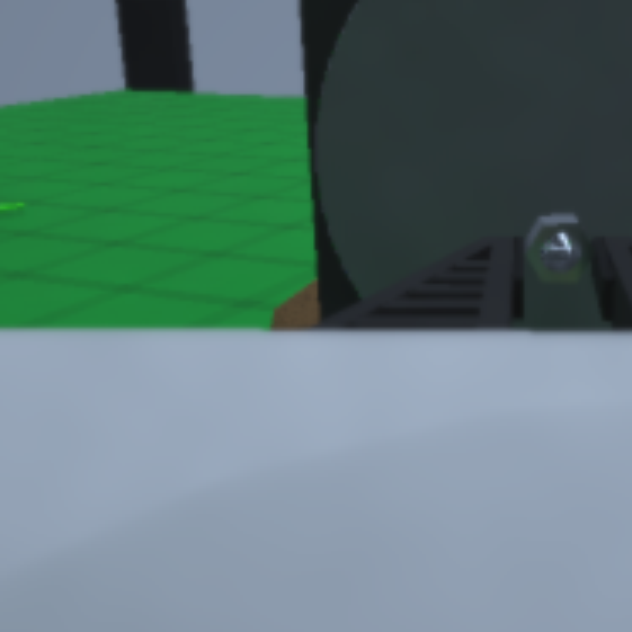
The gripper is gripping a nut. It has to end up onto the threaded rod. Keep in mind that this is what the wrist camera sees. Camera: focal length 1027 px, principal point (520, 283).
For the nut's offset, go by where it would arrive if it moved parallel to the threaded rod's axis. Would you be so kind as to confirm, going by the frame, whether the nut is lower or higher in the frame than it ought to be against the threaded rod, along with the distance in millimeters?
Higher, 3.8 mm

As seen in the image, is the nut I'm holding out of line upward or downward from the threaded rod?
upward
